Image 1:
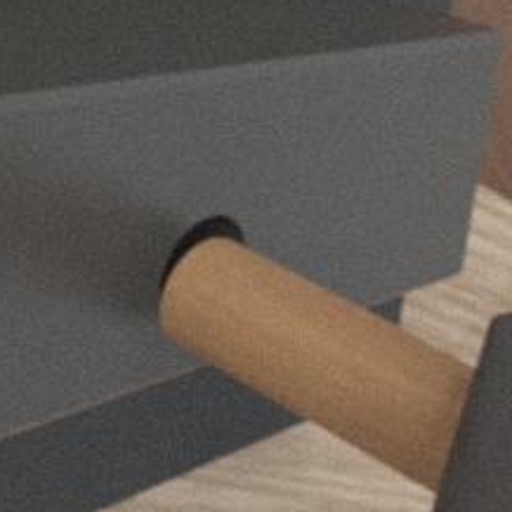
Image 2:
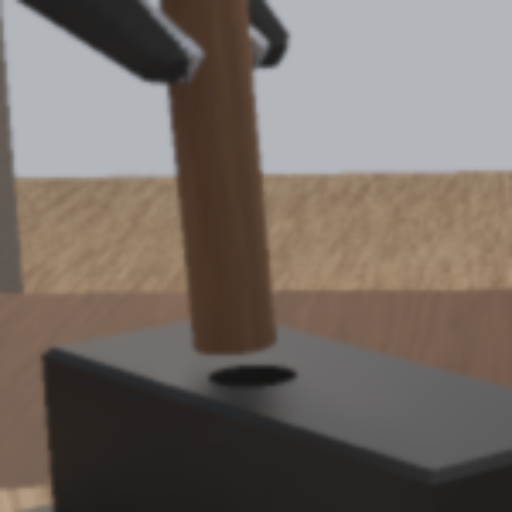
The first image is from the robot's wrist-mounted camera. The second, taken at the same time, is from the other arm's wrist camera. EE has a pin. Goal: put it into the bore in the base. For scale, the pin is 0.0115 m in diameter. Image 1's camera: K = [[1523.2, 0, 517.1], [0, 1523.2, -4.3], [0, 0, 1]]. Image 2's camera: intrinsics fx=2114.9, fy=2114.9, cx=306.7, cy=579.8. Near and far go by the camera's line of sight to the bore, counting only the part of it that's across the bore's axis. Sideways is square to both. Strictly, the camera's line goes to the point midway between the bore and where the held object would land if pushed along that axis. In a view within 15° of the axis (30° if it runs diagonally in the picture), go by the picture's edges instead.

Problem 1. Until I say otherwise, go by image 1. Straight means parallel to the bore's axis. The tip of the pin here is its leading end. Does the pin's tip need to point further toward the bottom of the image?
Yes

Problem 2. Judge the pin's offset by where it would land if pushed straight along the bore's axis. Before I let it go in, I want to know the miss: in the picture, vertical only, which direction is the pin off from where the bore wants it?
Down

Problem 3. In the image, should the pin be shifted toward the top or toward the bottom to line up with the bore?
Toward the top

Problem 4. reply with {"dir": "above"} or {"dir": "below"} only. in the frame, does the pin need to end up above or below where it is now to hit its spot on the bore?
{"dir": "above"}

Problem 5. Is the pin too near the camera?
Yes
